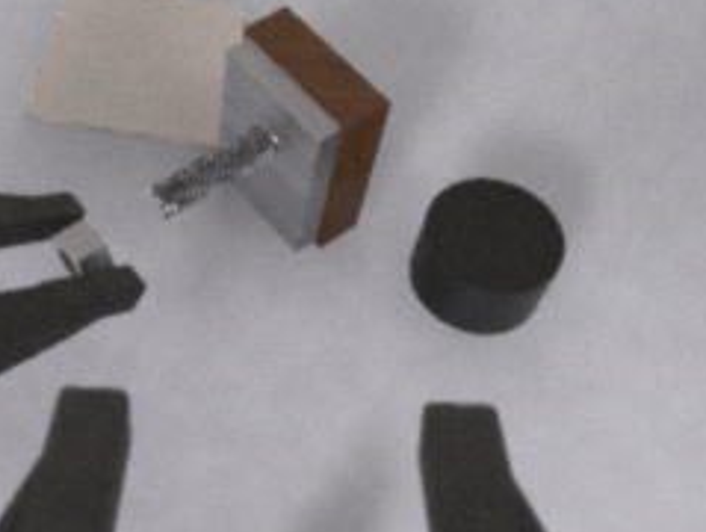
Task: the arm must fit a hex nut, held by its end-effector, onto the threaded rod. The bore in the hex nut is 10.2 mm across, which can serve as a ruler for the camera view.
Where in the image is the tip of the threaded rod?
[153, 206]

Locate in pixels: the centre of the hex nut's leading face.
[98, 247]

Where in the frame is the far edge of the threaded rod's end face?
[147, 209]

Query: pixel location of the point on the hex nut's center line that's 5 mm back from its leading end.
[81, 258]

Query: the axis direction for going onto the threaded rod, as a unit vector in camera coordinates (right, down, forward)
[0.81, -0.46, 0.35]

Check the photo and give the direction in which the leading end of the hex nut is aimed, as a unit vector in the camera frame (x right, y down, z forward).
[0.82, -0.48, 0.32]

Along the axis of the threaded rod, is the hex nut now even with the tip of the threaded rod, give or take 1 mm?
No

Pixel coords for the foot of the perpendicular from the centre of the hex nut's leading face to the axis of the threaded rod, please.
[95, 239]

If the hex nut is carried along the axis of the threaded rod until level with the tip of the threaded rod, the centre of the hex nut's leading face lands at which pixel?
[155, 214]

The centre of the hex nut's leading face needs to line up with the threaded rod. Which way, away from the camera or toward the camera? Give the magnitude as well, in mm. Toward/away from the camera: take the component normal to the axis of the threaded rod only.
Toward, 1.7 mm

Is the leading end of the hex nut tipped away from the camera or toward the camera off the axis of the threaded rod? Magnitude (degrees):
Toward, 2 deg
